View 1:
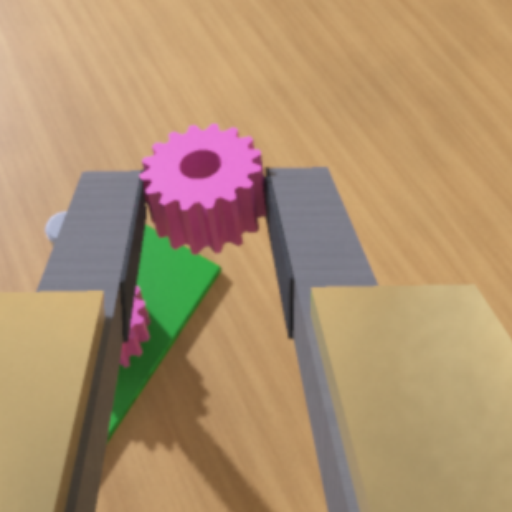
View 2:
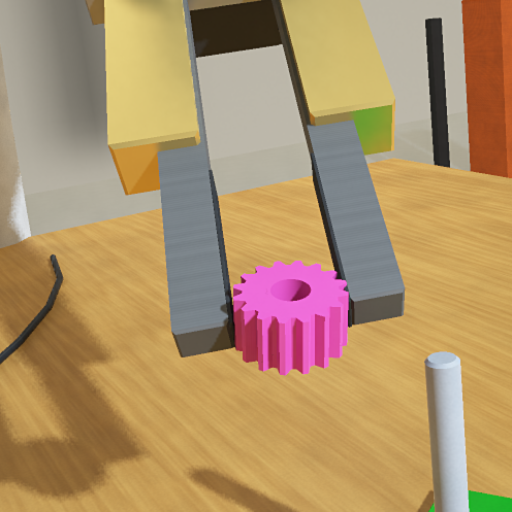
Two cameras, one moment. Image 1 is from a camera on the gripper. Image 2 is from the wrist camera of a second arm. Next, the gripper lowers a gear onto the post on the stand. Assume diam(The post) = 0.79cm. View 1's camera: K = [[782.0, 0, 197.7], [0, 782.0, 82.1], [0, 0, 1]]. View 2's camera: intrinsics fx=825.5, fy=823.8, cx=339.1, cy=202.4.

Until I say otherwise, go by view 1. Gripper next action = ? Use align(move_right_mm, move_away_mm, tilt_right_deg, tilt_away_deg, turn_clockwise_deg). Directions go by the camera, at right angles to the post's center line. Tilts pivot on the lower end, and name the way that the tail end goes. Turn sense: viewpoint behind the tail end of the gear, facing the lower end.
align(-30.5, 10.9, 0, -14, 0)
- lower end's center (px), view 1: (209, 209)
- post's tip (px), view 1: (62, 225)
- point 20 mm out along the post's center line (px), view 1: (41, 177)
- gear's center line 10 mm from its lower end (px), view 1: (202, 174)
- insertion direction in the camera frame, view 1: [0.07, 0.62, 0.78]
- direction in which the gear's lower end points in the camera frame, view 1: [0.14, 0.79, 0.60]
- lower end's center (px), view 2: (291, 339)
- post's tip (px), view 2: (442, 357)
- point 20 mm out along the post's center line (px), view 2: (436, 271)
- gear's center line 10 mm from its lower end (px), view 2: (290, 300)
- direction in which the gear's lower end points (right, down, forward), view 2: [-0.02, 0.89, 0.45]
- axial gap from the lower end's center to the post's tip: 8.2 mm
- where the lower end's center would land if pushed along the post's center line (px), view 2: (294, 374)
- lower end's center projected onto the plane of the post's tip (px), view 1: (211, 228)
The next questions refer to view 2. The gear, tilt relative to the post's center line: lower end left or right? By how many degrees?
left, 6 degrees
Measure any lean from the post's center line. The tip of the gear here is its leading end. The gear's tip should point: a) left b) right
b
